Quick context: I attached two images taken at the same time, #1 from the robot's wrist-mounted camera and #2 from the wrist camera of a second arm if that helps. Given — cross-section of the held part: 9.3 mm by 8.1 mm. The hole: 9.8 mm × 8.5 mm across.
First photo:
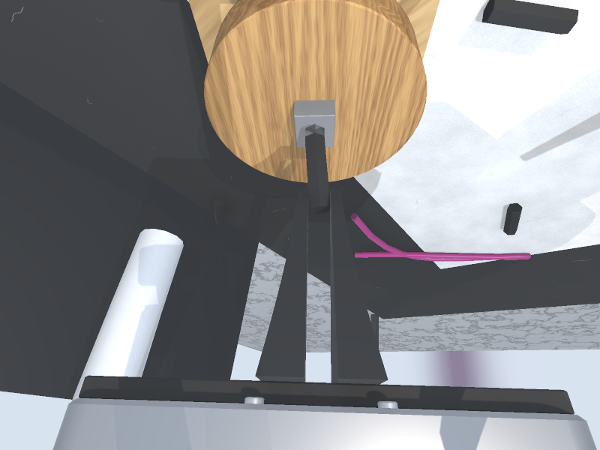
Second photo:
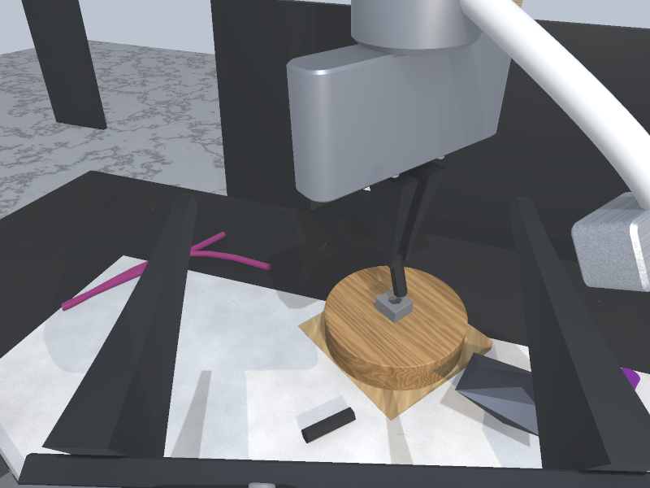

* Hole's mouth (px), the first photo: (314, 132)
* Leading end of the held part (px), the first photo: (314, 138)
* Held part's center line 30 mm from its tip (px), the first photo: (319, 203)
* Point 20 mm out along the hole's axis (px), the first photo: (314, 166)
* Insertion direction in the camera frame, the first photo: [0.03, -0.86, 0.51]
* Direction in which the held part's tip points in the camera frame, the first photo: [-0.05, -0.94, 0.34]
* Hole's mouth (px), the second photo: (394, 299)
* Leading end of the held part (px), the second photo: (400, 293)
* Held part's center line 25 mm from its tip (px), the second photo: (396, 263)
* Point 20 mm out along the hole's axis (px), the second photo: (396, 277)
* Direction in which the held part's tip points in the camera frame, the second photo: [0.20, 0.85, 0.49]
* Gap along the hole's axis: 9.2 mm
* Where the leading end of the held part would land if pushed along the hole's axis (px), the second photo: (399, 303)
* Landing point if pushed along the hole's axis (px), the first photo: (314, 123)

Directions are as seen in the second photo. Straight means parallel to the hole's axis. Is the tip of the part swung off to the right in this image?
Yes.

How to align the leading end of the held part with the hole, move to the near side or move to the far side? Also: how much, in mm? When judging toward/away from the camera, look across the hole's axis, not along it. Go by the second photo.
Far side, 3.5 mm

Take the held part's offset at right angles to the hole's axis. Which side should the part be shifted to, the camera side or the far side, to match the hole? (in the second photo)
The far side, 3.5 mm.

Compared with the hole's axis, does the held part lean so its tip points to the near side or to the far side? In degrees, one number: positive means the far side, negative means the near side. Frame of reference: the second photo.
-5

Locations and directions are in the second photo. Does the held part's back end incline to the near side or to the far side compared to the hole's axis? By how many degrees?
Far side, 5°

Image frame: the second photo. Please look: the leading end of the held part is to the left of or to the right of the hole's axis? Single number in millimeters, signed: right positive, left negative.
+3.9

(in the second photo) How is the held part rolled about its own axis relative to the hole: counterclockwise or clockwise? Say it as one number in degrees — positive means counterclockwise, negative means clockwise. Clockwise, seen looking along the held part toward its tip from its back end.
-2
